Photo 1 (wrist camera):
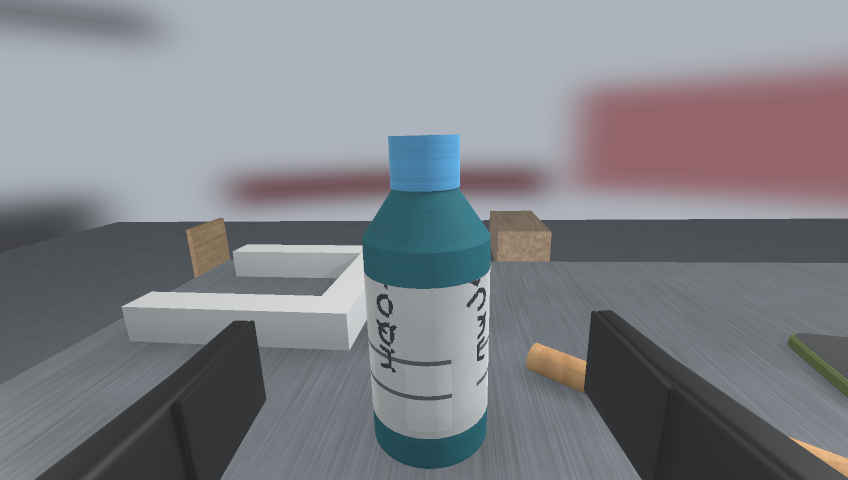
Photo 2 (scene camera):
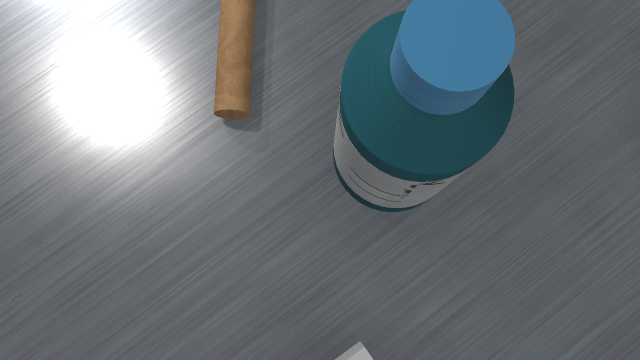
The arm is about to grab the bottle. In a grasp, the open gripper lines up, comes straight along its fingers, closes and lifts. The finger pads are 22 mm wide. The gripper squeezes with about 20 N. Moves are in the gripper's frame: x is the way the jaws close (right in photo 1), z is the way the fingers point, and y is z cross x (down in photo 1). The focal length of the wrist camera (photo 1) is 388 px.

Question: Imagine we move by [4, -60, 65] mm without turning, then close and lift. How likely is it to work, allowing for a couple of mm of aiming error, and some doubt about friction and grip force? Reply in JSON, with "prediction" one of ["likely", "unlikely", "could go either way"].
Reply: {"prediction": "could go either way"}

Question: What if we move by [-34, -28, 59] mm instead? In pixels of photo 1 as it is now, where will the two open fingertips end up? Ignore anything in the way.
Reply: [222, 209] and [440, 204]

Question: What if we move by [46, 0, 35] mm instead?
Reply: [437, 298] and [678, 292]

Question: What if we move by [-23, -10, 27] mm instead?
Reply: [215, 285] and [479, 278]

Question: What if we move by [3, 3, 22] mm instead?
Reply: [300, 330] and [566, 322]

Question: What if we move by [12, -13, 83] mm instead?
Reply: [356, 230] and [538, 225]

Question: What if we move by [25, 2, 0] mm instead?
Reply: [360, 363] and [684, 354]

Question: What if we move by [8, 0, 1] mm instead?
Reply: [294, 356] and [615, 347]
